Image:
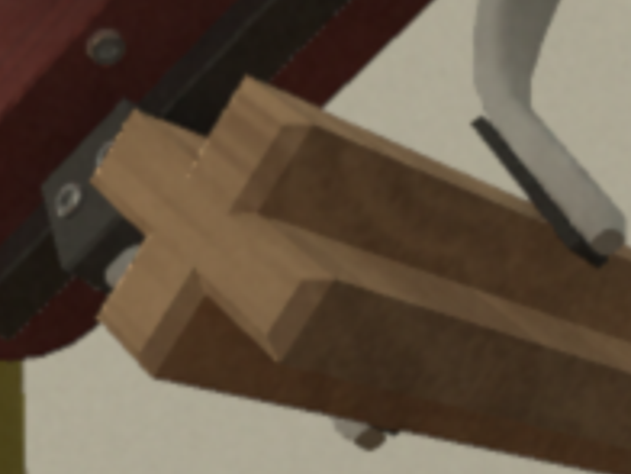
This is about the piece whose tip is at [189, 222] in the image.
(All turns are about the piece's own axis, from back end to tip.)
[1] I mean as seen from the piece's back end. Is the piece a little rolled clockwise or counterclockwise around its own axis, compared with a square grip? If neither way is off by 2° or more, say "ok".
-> clockwise
